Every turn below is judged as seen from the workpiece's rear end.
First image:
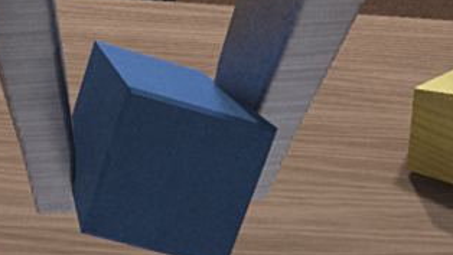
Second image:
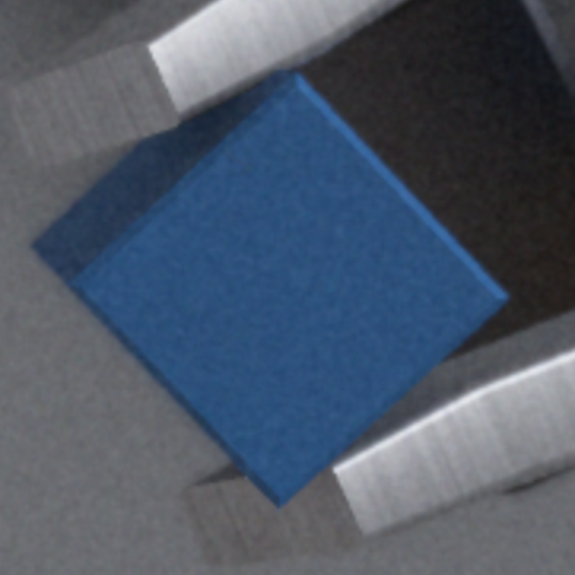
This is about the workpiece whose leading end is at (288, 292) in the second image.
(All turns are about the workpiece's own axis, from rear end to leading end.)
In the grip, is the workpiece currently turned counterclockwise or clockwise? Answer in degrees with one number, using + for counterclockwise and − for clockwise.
-19
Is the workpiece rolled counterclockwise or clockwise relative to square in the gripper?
clockwise
